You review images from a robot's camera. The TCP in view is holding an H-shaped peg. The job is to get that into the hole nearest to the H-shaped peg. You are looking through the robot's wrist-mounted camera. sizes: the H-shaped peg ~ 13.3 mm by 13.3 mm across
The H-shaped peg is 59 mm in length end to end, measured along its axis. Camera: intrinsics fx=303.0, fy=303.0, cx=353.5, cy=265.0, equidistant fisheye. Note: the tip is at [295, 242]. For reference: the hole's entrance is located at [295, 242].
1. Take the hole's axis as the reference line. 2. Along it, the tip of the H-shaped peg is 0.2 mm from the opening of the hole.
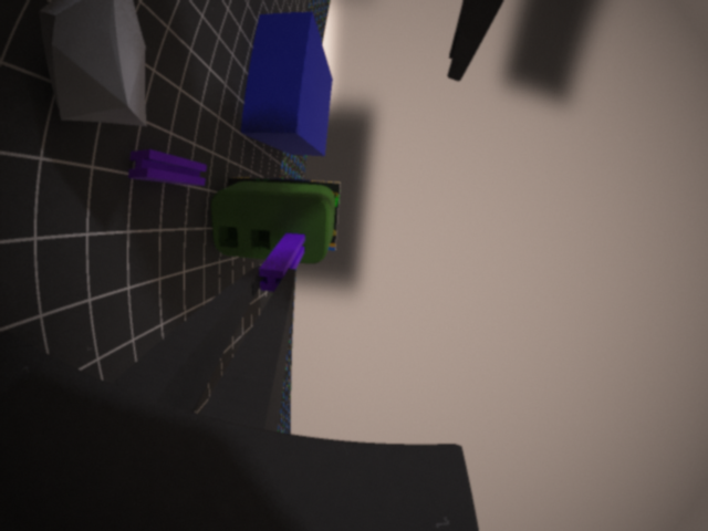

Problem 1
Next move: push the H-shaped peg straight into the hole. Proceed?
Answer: Yes. It's lined up and straight, so push it straight in.

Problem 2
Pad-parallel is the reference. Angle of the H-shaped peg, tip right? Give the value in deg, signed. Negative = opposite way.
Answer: 0
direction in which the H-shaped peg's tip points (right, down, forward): [0.05, -0.41, 0.91]
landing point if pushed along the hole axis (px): [295, 242]
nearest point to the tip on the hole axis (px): [295, 242]
